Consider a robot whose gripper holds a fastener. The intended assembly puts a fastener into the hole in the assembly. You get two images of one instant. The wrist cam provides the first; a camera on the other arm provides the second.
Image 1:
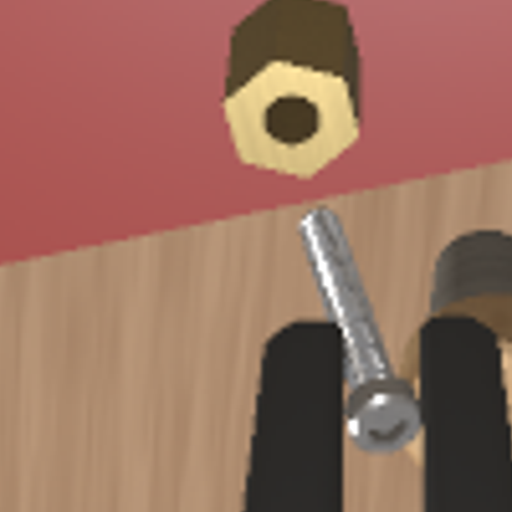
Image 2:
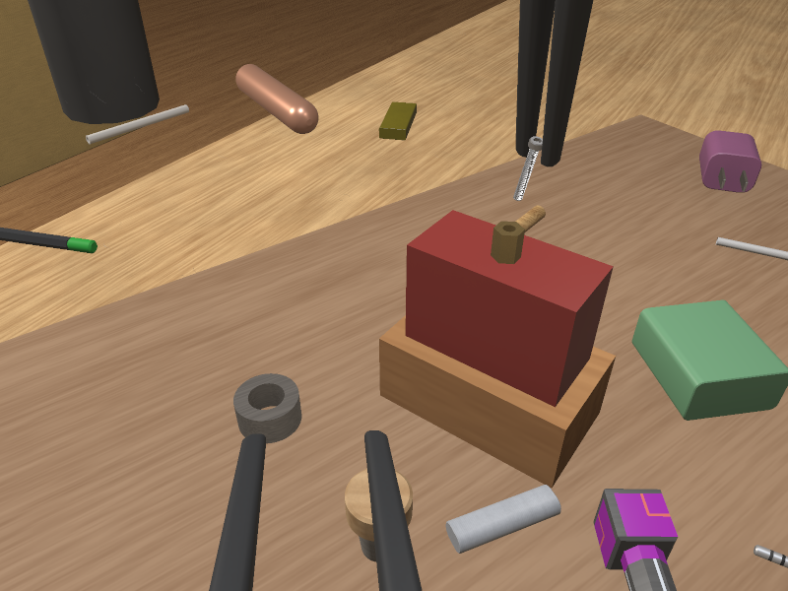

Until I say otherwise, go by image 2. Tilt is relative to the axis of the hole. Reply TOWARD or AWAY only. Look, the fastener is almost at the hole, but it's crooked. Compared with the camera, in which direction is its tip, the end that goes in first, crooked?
AWAY

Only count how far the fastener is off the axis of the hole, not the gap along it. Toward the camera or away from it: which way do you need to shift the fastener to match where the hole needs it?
Away

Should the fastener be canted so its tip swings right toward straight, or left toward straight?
Right

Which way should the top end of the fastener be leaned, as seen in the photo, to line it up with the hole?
Left

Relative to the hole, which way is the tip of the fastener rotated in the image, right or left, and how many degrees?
Left, 9 degrees

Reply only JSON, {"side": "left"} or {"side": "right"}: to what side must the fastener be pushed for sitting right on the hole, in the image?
{"side": "left"}

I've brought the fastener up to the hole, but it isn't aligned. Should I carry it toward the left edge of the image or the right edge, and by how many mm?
The left edge, 1.4 mm

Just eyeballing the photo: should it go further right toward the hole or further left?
It should go further left.
